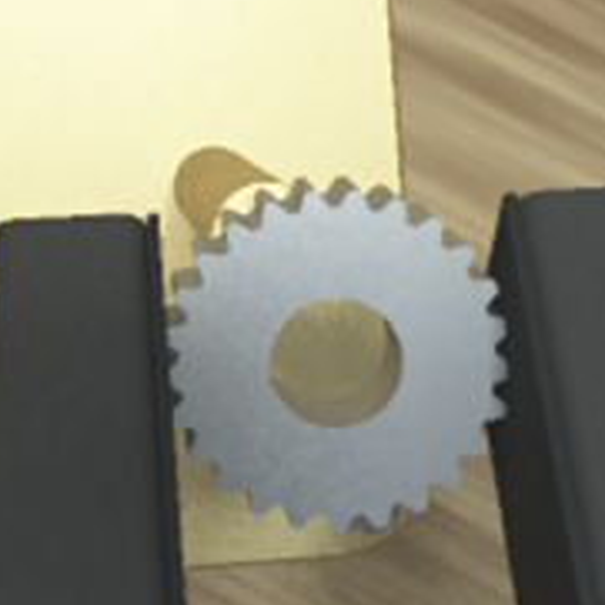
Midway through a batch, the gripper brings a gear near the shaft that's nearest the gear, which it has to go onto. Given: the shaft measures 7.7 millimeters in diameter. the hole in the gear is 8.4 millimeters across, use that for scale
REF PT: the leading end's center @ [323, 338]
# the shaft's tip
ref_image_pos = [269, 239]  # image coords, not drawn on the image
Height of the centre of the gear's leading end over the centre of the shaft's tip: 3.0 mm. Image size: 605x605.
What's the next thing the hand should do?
Swing the gear's rear end 3.8° up in the image, pivoting on its leading end. Shift the gear 3.3 mm left and 6.3 mm up in the image. Then push it straight on.
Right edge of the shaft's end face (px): [325, 239]
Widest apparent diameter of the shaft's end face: 113 px
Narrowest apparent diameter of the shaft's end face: 112 px
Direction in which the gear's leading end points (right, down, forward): [0.02, -0.11, 0.99]
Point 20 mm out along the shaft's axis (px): [304, 273]
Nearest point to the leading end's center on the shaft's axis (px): [273, 244]
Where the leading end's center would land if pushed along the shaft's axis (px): [317, 332]
